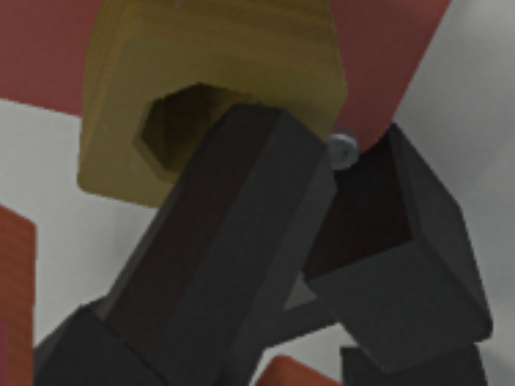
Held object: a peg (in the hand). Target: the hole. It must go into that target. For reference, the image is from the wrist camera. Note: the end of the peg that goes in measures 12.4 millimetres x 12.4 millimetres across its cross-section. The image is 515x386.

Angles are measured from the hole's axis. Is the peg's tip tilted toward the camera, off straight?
No.

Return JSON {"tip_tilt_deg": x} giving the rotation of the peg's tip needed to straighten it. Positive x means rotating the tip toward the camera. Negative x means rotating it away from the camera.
{"tip_tilt_deg": 7}

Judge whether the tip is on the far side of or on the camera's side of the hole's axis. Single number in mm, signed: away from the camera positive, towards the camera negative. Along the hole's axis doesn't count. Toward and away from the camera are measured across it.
-0.1

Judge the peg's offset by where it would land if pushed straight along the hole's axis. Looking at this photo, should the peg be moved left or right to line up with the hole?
It should be moved left.

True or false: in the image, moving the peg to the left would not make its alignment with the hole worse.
True
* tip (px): (271, 158)
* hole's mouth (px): (207, 139)
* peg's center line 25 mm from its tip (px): (169, 349)
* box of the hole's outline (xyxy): [142, 90, 273, 185]
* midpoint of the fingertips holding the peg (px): (99, 375)
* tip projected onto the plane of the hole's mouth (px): (268, 136)
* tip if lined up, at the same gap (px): (208, 161)
